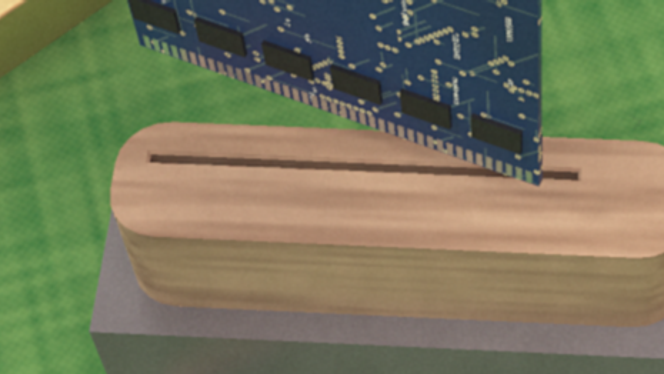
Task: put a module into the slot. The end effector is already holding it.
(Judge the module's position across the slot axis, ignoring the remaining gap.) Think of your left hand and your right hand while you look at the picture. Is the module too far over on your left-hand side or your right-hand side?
It's too far over on the left-hand side.

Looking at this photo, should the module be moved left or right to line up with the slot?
It should be moved right.

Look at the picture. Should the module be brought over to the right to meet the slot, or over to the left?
right

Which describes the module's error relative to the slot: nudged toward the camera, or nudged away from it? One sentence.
It's nudged away from the camera.

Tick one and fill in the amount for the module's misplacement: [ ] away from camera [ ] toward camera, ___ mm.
Away from camera, 2.2 mm

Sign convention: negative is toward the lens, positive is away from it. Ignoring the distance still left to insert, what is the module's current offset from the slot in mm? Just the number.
2.2

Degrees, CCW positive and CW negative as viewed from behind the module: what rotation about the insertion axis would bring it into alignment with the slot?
20.1°

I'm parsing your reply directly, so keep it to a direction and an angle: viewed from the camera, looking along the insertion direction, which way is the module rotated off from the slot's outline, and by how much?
clockwise 20.1°
